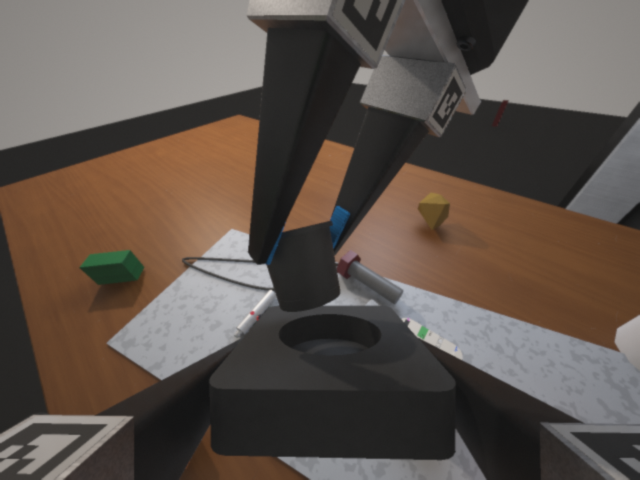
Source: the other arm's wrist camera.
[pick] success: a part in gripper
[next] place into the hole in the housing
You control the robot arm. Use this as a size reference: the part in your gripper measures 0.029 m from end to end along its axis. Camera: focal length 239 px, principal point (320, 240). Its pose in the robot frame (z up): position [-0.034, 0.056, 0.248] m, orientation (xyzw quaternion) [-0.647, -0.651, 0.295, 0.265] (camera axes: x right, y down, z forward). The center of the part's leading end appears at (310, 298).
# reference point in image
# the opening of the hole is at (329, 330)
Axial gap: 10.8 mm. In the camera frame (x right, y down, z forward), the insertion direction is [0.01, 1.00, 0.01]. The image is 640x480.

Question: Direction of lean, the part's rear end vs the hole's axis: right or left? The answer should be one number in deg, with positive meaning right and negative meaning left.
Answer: -13
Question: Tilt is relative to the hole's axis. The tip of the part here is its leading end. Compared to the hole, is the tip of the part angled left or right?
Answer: Right.
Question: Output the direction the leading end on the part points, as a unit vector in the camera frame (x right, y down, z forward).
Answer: [0.23, 0.97, 0.07]
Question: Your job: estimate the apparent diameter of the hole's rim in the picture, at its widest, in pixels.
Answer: 103
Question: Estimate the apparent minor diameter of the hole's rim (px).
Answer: 41
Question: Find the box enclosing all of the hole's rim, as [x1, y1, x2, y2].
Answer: [278, 314, 381, 355]
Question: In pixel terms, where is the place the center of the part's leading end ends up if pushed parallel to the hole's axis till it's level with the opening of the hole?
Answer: (310, 325)
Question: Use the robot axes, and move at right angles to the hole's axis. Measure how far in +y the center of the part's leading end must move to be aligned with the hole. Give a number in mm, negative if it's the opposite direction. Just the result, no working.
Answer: 7.6
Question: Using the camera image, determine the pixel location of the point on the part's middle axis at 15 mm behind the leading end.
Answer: (301, 262)
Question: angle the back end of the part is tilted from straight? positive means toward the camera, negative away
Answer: +3°
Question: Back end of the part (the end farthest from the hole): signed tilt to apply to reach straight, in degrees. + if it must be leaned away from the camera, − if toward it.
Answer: 3°
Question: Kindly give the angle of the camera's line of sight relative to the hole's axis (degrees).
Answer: 68
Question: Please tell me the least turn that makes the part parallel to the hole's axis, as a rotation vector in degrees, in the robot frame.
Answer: [-9, -4, -8]
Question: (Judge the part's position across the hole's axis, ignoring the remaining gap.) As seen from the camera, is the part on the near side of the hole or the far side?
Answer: far
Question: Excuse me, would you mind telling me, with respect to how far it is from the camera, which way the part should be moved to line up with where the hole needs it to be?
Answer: Nearer the camera
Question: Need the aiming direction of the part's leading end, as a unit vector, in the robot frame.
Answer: [0.61, 0.22, -0.76]
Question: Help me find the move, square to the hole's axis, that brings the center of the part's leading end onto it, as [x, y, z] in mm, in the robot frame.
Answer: [3.7, 7.6, 3.4]
